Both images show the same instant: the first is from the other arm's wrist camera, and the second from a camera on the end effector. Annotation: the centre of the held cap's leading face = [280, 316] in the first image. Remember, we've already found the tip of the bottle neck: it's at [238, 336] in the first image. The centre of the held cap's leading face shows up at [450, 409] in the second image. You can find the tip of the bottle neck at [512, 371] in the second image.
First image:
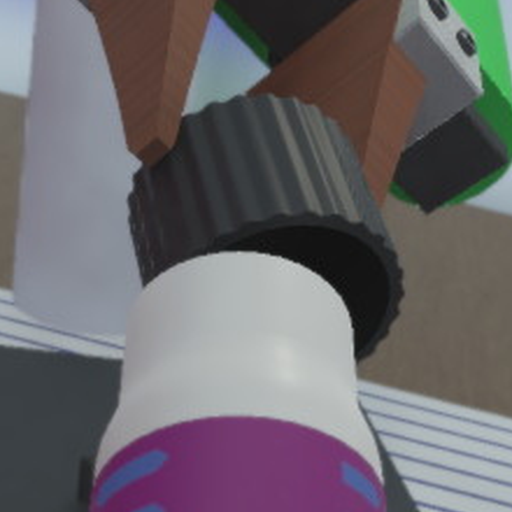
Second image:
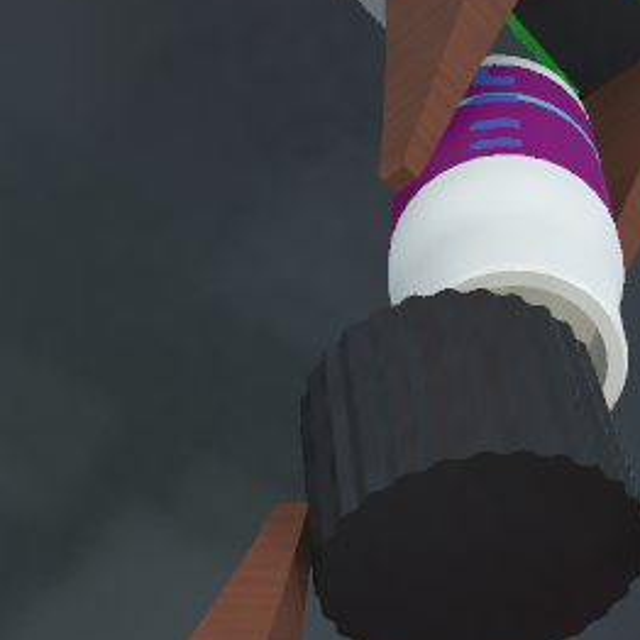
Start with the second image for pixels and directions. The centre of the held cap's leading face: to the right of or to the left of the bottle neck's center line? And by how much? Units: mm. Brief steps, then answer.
Leading end at [450, 409], bottle neck at [512, 371]
Gap along the axis ≈ 7.8 mm
Pushed straight on, it lands at [450, 367]
Its miss has a component of 62.1 px to the left
Scale that way ≈ 9.43 px/mm
Offset = 62.1 / 9.43 = 6.6 mm
Final answer: left, 6.6 mm
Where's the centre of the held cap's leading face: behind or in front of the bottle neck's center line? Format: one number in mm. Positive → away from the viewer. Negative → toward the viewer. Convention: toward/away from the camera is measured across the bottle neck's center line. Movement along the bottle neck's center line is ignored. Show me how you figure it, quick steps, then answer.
The second image: leading end at [450, 409], bottle neck at [512, 371]
The first image: leading end at [280, 316], bottle neck at [238, 336]
Let g be the gap along the axis, d the offset away from the second image's camera, and s the offset to the right in the second image
s ≈ -6.6 mm
In the second image it looks 3.4 mm out along the axis: 0.54 g + 0.84 d + 0.04 s = 3.4
In the first image it looks 2.4 mm out along the axis: 0.71 g - 0.46 d + 0.53 s = 2.4
Solving: g = 7.9 mm, d = -0.7 mm
Final answer: -0.7
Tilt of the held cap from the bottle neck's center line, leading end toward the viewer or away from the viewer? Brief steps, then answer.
Leading end at [450, 409]
20 mm back along its center line: [482, 562]
If it were straight, that would be at [450, 541]
The difference has a component of 25.7 px away from the viewer
At about 8.48 px/mm, that's 25.7 / 8.48 = 3.0 mm
Its back end leans asin(3.0 / 20) = 9° that way, so its leading end points toward the viewer
Final answer: toward
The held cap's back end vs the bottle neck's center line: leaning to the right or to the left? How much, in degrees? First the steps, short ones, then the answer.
Leading end at [450, 409]
20 mm back along its center line: [482, 562]
If it were straight, that would be at [450, 541]
The difference has a component of 31.2 px to the right
At about 11.38 px/mm, that's 31.2 / 11.38 = 2.7 mm
Its back end leans asin(2.7 / 20) = 8° that way, so its leading end points to the left
Final answer: right, 8 deg
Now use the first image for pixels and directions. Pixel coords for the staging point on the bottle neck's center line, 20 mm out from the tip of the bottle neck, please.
[239, 215]
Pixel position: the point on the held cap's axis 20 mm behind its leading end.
[245, 205]
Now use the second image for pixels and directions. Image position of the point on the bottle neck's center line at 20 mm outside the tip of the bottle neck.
[521, 488]
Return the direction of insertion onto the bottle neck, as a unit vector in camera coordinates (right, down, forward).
[-0.02, -0.64, 0.77]
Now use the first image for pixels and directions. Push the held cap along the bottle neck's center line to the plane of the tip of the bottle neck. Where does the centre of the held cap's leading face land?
[281, 365]
